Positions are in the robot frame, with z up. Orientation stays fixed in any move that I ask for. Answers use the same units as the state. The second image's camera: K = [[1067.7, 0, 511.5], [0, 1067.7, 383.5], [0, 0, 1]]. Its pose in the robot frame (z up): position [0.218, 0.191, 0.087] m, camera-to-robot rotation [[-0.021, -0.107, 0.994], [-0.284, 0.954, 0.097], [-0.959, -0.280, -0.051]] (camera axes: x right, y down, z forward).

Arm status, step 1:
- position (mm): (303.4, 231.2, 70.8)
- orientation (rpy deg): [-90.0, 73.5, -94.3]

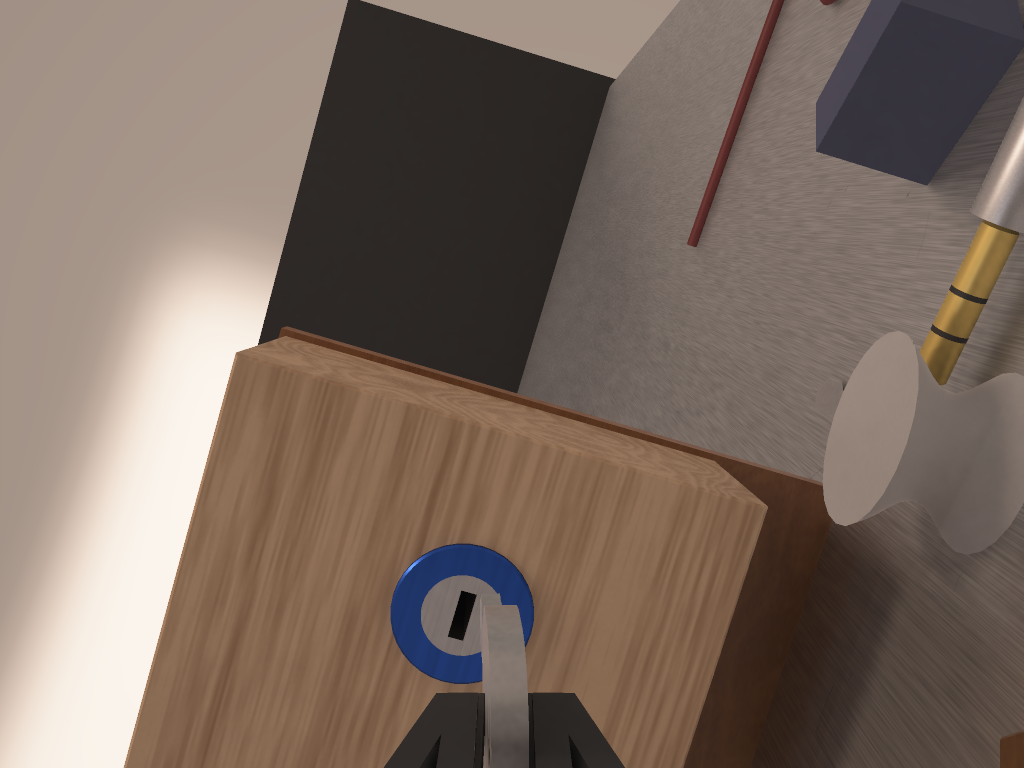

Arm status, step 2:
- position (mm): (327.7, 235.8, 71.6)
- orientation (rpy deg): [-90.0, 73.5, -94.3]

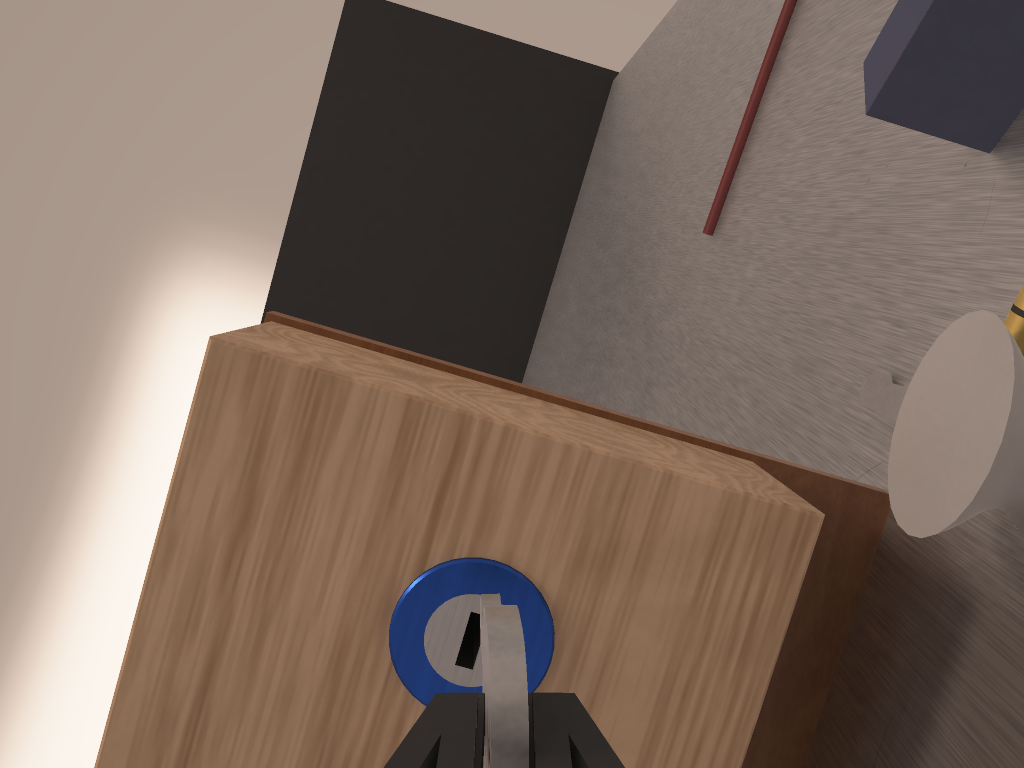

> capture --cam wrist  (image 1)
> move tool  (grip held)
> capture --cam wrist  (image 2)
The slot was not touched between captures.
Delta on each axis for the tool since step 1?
(24.3, 4.6, 0.8)

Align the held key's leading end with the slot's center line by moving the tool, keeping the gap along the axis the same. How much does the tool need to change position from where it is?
(0.0, 8.6, 0.1)
